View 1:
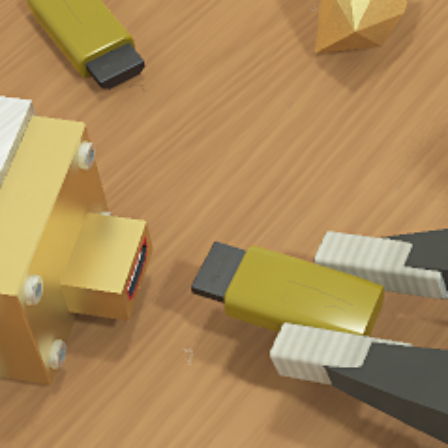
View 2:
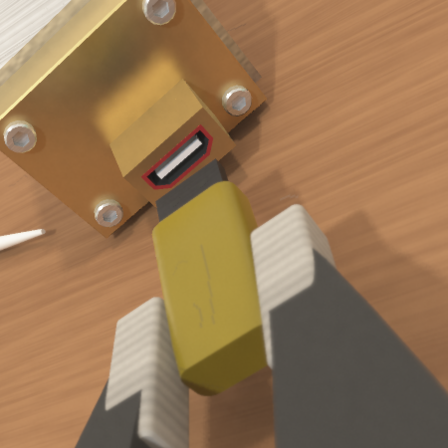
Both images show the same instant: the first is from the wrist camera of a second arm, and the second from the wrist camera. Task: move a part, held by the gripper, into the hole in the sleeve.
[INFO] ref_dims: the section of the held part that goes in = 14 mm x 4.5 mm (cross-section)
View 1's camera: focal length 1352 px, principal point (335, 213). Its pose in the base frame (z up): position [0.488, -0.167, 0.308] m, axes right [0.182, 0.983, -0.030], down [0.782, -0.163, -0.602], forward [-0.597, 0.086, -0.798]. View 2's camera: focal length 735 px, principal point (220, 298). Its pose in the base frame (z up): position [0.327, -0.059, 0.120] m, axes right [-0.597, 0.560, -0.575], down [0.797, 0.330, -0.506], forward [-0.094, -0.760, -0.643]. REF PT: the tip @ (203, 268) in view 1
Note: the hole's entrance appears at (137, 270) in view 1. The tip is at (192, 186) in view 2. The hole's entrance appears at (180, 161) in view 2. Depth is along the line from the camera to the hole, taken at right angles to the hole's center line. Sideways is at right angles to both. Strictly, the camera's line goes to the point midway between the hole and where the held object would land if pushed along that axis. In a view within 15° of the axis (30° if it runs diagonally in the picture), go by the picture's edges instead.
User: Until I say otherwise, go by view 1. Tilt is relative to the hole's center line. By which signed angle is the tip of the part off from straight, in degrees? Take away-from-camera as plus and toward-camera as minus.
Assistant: +4°
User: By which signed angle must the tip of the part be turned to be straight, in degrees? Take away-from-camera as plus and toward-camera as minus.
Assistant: -4°
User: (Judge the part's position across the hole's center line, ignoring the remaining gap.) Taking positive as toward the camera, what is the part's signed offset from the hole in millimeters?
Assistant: +3.3 mm
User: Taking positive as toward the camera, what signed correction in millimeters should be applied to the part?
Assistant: -3.3 mm
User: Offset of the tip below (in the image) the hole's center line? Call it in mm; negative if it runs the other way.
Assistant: -2.7
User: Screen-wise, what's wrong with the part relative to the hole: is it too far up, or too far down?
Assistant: It's too far up on the screen.
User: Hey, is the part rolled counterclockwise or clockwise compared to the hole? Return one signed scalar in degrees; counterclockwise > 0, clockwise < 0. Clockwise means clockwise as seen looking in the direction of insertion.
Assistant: 0
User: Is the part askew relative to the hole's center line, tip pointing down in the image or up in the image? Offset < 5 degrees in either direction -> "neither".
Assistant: up
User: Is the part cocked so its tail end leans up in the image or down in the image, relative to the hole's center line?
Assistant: down
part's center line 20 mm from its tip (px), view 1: (281, 293)
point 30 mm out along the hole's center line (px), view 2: (225, 240)
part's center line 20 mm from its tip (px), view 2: (210, 258)
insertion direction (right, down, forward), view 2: [-0.30, -0.60, 0.74]
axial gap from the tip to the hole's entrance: 16.7 mm
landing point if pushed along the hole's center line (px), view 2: (169, 146)
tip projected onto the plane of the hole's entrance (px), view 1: (135, 258)
